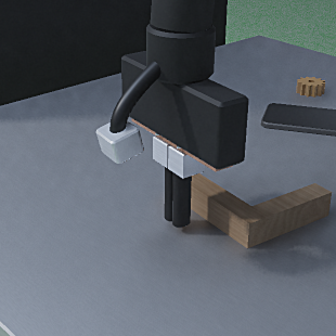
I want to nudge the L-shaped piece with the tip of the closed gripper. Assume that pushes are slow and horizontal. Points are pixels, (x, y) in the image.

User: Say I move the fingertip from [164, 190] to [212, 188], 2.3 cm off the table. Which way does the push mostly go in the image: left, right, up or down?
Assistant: right

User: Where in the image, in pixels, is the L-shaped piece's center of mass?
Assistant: [242, 205]

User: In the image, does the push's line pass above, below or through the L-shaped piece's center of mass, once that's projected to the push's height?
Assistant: Above it

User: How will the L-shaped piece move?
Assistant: It slides, and turns clockwise by about 15° (seen from above).
